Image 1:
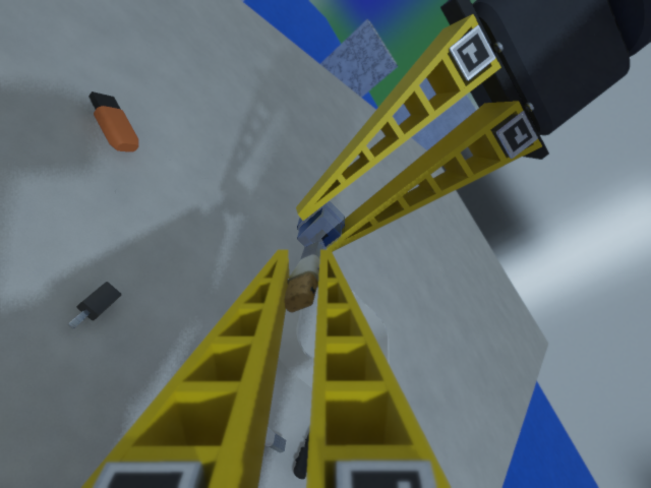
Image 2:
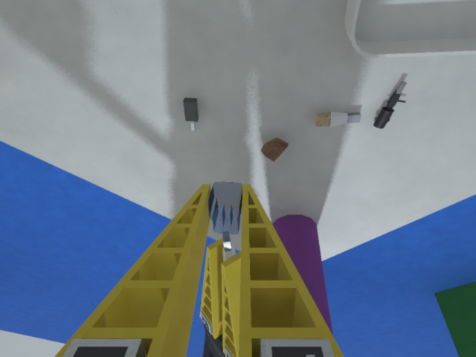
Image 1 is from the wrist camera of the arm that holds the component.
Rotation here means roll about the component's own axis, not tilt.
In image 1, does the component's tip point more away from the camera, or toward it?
away
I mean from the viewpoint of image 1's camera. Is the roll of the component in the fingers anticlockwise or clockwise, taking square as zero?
anticlockwise
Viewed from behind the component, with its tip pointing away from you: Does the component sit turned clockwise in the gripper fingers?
no
